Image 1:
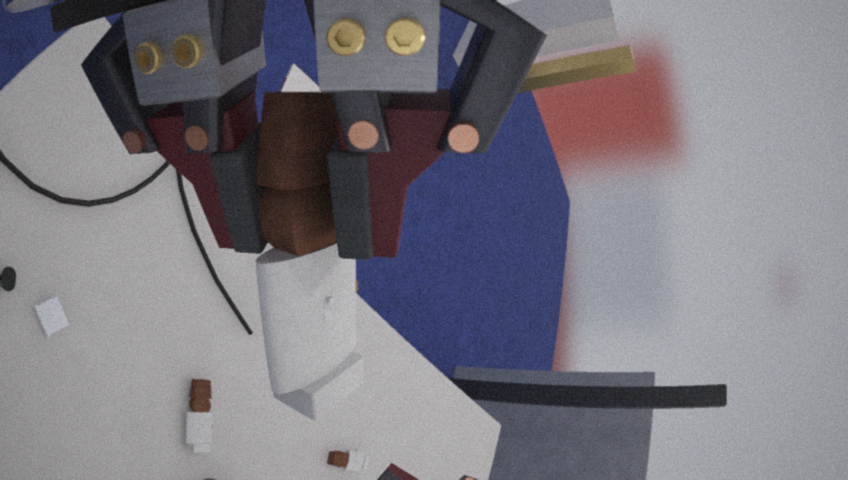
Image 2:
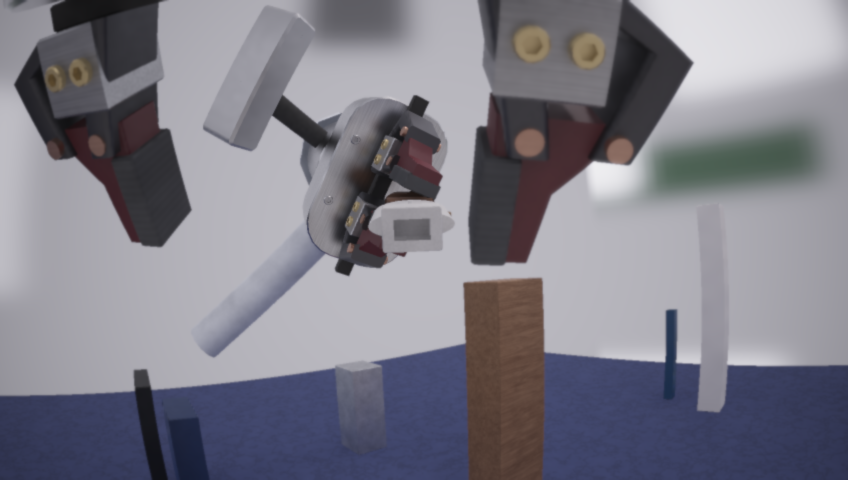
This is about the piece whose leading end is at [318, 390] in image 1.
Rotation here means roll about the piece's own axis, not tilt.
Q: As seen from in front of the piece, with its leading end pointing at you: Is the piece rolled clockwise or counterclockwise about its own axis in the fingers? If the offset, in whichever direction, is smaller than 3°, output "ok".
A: counterclockwise
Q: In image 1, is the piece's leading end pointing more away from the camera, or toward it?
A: away
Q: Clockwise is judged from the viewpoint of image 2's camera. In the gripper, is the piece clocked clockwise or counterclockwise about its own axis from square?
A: counterclockwise
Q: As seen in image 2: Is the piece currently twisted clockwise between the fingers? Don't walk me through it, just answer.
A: no
